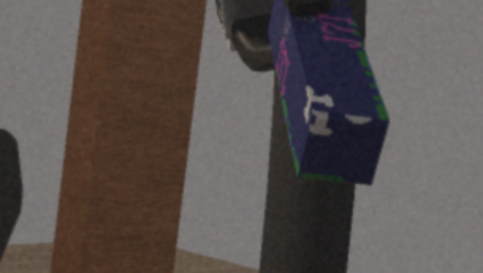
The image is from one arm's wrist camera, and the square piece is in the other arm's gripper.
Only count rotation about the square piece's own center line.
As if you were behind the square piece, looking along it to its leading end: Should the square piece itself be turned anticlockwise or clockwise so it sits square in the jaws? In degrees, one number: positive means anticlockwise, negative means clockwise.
-16
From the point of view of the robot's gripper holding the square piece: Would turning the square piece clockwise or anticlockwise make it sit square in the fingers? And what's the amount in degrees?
clockwise, 16°
